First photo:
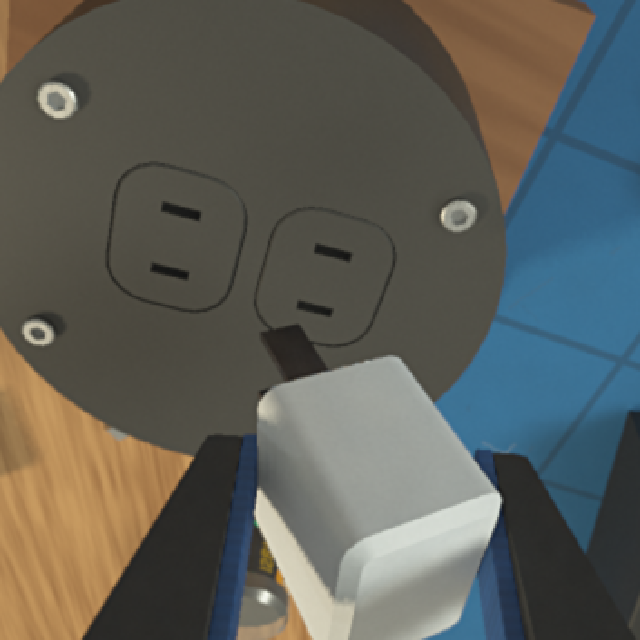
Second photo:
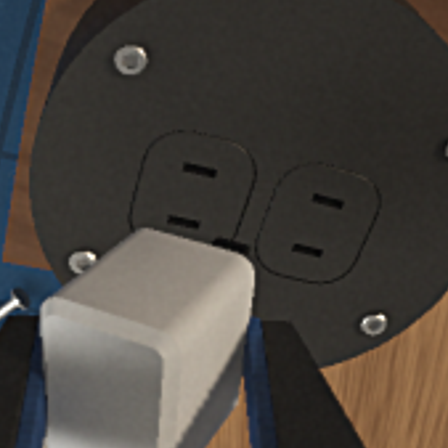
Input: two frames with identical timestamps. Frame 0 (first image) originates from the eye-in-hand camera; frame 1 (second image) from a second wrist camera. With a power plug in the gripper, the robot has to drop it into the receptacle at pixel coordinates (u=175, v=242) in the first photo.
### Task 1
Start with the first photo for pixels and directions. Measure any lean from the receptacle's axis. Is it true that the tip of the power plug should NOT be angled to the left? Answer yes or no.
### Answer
yes
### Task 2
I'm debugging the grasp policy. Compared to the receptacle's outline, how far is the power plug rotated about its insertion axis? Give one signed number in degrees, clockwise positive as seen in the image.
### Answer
-12°
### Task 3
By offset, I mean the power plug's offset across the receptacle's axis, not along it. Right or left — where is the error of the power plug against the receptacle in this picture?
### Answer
Right
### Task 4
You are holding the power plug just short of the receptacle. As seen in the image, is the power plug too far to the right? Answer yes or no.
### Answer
Yes
